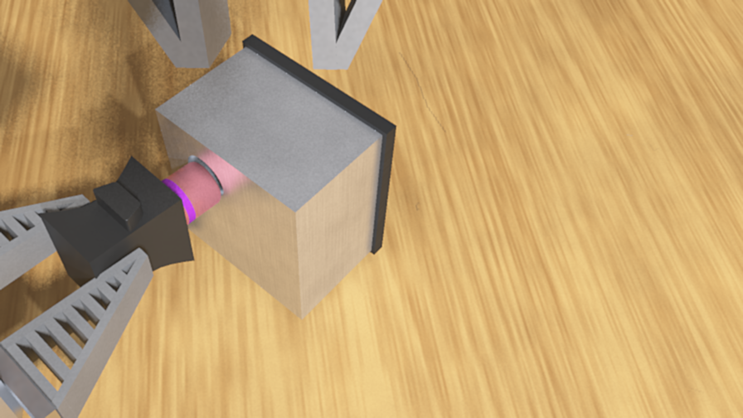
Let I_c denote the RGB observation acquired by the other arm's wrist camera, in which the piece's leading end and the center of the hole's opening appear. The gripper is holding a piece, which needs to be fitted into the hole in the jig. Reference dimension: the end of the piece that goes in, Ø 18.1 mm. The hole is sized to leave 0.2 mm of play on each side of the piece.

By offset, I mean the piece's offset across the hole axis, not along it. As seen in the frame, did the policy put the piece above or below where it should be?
Below

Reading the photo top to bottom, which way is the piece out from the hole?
Toward the bottom

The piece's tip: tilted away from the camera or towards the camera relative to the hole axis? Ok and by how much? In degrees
Away, 1°

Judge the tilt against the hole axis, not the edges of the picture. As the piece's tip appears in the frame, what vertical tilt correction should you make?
Tip tilted up

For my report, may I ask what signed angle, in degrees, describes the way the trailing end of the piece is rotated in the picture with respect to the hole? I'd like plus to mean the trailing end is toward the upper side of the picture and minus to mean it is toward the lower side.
+3°

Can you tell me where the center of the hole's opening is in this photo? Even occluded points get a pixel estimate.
[205, 176]

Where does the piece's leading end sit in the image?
[205, 181]

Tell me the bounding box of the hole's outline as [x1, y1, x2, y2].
[188, 155, 223, 196]

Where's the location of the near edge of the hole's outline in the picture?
[212, 170]

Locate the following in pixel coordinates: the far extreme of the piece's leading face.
[199, 186]

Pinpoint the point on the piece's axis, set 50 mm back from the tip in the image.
[89, 261]

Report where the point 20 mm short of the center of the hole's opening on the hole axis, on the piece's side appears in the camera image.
[163, 209]

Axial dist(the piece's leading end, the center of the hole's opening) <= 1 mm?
Yes

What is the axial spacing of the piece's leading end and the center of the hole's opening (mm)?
0.7 mm

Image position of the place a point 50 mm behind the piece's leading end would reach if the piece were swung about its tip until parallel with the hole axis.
[94, 268]

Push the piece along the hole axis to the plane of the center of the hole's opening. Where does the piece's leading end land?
[206, 180]
